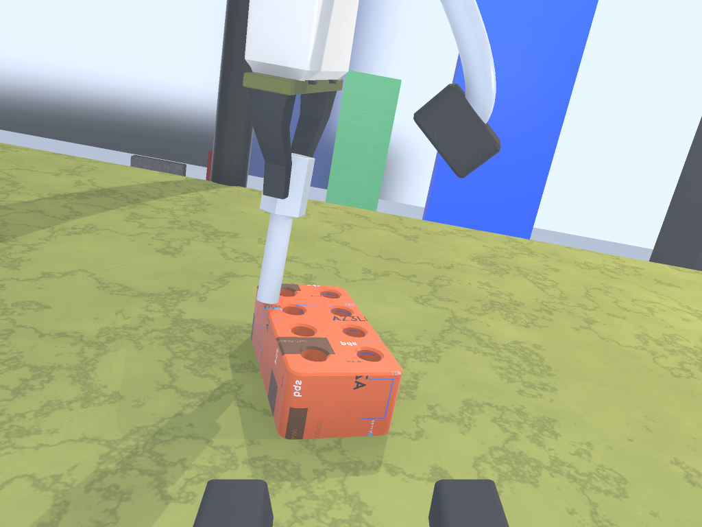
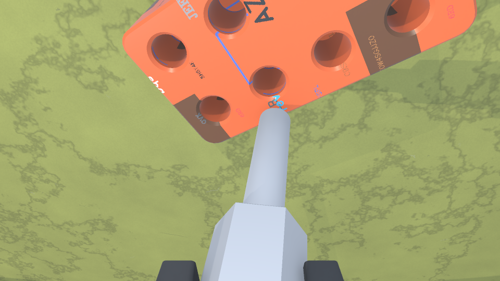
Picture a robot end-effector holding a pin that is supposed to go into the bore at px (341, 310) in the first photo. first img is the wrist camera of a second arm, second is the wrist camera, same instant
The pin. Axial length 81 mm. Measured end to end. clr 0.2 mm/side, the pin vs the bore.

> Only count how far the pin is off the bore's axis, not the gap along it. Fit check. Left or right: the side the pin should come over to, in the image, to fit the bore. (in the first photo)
Right

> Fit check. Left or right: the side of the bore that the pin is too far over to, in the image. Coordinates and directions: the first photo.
Left

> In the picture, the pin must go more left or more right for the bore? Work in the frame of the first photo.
More right

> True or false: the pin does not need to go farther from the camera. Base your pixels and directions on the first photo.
False

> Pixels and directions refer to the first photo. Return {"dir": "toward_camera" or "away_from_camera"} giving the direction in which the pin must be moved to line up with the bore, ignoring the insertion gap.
{"dir": "away_from_camera"}

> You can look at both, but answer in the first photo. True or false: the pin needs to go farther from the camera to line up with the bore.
True

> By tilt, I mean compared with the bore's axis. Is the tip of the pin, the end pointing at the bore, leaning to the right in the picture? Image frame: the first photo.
No

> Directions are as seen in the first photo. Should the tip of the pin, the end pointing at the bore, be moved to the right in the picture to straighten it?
Yes

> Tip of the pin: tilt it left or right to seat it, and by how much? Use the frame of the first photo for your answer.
Right by 2°

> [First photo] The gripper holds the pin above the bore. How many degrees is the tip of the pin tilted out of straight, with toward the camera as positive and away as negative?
+5°

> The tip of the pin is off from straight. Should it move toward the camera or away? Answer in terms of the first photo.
away

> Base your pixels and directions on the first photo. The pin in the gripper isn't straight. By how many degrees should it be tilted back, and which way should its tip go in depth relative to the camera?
5°, tip away from the camera
